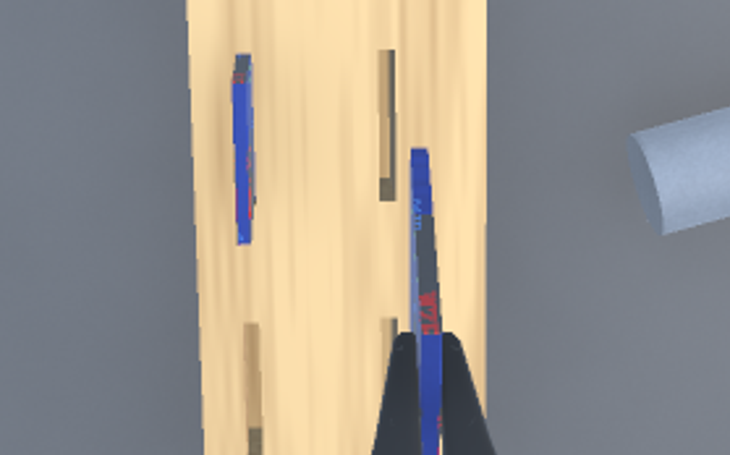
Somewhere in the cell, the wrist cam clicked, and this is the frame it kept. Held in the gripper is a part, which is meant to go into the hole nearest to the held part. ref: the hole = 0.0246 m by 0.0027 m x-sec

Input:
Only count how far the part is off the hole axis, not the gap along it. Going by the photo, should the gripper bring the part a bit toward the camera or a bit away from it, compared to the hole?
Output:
A bit toward the camera, 1.1 mm.
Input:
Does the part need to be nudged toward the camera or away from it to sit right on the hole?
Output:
Toward it
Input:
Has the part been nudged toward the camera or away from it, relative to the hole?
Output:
Away from it
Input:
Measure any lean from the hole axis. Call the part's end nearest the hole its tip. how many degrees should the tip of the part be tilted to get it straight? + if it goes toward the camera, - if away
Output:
-17°
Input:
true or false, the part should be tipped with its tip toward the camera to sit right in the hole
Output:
false
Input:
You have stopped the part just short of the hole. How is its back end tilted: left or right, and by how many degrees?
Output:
Left, 9°
